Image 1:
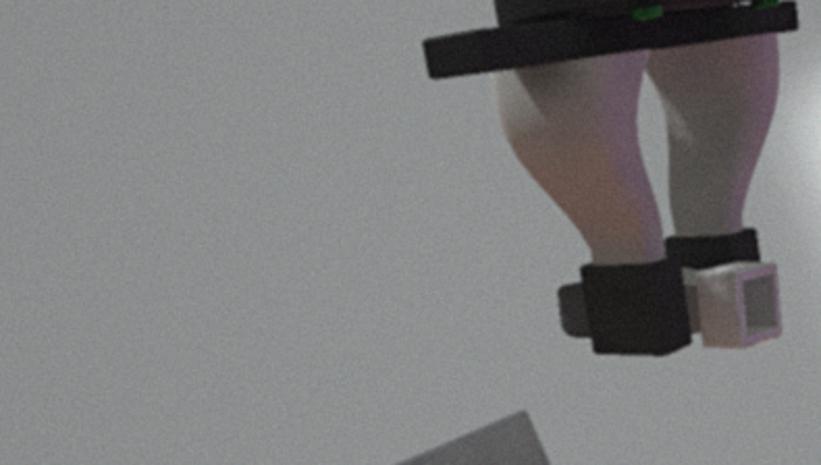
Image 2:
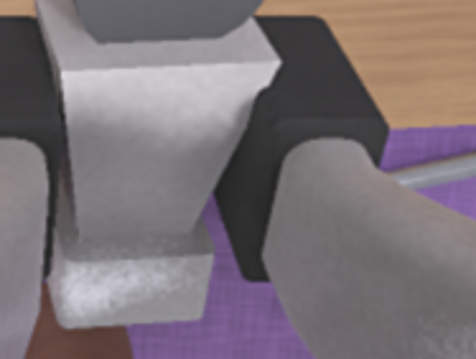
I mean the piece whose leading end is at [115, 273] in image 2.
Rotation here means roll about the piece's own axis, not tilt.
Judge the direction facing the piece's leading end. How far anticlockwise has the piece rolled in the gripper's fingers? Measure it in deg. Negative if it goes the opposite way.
-5
